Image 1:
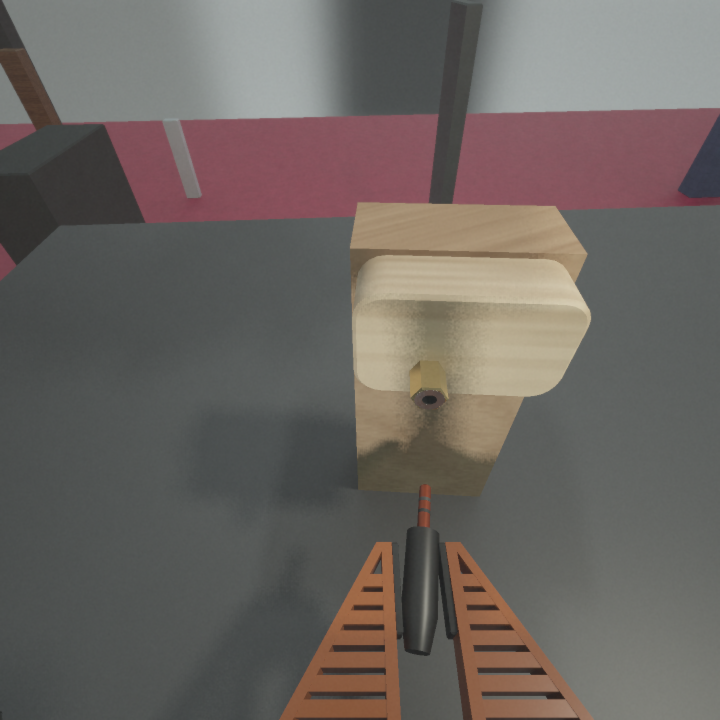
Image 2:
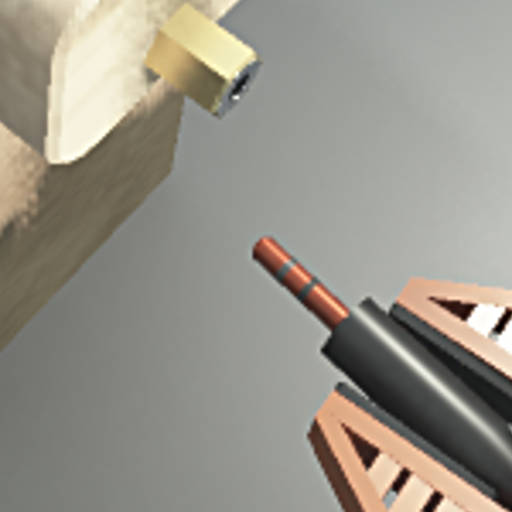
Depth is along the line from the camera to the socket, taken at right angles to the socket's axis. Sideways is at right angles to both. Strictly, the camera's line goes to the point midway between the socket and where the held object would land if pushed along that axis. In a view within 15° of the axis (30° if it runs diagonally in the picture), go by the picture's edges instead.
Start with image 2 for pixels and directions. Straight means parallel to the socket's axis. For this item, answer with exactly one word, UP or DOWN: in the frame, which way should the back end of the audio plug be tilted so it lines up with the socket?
UP
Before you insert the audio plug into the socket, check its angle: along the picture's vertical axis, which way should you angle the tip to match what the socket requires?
Down
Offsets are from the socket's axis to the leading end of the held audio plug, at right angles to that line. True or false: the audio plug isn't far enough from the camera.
False
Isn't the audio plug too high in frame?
No
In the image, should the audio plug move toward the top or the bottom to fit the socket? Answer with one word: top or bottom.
top
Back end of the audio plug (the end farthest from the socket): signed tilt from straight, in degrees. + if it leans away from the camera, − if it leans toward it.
-2.5°
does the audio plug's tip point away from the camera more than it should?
yes
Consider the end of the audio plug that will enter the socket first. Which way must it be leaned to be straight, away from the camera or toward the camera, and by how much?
Toward the camera, 2.5°
